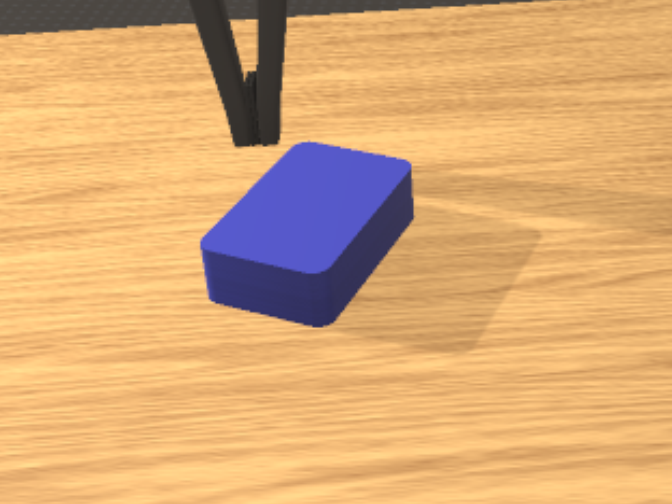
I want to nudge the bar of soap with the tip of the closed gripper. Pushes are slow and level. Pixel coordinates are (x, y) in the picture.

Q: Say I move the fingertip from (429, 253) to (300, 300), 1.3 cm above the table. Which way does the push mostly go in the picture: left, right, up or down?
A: left

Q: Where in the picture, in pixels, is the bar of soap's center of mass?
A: (312, 228)

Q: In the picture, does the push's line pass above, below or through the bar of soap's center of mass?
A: Below it

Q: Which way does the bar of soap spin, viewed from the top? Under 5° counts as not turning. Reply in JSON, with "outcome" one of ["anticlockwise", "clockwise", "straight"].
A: {"outcome": "clockwise"}
